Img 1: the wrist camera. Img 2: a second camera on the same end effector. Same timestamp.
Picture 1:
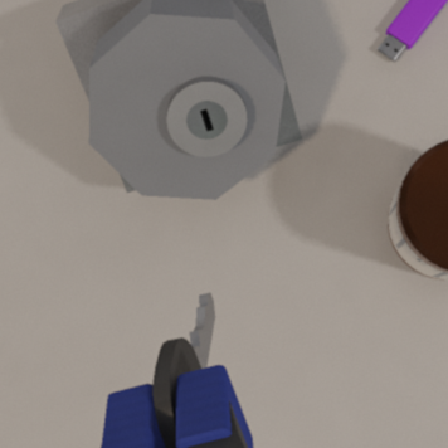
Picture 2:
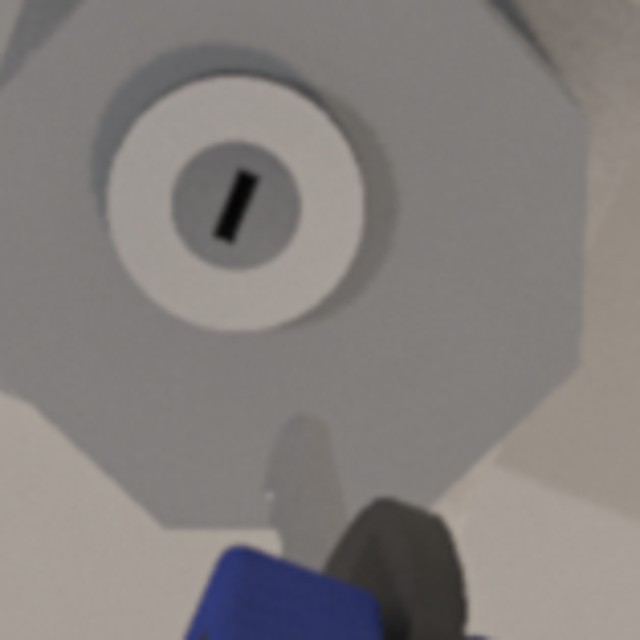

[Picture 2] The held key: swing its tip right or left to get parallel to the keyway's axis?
Right
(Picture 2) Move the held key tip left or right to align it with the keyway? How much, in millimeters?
6 mm left
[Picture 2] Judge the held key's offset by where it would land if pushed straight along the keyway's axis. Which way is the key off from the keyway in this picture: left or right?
right
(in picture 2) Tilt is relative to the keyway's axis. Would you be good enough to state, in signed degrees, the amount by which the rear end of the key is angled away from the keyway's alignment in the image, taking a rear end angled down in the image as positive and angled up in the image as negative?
+7°
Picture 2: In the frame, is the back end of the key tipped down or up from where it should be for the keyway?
down
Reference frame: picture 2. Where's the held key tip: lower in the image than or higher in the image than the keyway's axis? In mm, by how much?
2 mm higher
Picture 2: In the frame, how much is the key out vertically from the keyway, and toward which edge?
2 mm, toward the top edge
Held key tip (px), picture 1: (208, 297)
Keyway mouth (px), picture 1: (206, 120)
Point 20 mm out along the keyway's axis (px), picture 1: (209, 146)
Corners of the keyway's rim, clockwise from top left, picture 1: (199, 110), (206, 108), (214, 129), (206, 131)
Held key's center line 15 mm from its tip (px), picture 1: (200, 336)
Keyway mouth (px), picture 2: (236, 206)
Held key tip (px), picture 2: (288, 445)
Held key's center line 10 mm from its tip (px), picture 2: (300, 509)
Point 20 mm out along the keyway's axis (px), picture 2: (230, 248)
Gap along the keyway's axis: 90 mm
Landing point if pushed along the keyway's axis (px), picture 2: (292, 187)
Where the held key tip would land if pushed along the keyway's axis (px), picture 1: (197, 135)
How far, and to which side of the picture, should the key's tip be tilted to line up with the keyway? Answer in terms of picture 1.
8° to the left
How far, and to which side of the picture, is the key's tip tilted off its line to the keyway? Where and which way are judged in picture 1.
8° to the right
